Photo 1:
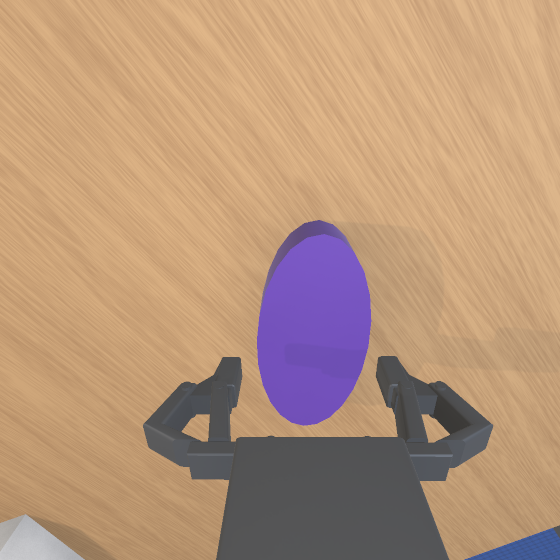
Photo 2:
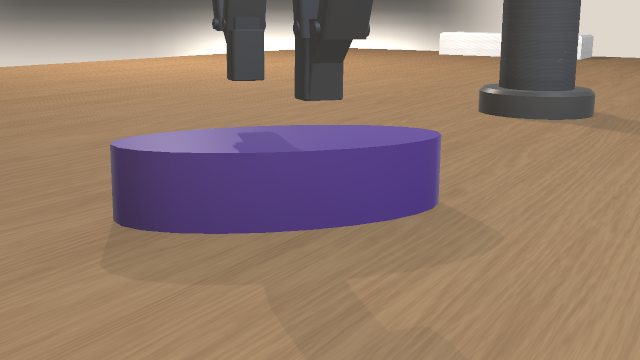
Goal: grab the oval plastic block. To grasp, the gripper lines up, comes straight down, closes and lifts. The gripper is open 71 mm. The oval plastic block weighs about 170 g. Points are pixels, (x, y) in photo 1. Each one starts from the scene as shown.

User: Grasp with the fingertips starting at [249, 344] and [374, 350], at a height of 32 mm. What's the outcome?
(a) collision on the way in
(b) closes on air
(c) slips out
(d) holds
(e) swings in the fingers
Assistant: b

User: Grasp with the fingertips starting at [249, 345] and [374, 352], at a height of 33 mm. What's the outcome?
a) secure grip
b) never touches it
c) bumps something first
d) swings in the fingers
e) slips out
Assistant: b

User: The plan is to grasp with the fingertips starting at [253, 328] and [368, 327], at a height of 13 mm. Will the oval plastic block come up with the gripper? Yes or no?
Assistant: Yes

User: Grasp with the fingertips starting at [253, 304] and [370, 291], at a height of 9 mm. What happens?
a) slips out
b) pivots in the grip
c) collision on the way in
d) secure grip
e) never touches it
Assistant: d

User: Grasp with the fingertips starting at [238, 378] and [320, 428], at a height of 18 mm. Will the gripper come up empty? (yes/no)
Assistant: yes

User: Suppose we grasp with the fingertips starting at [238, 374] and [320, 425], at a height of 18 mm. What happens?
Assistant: It slips out as the fingers close.
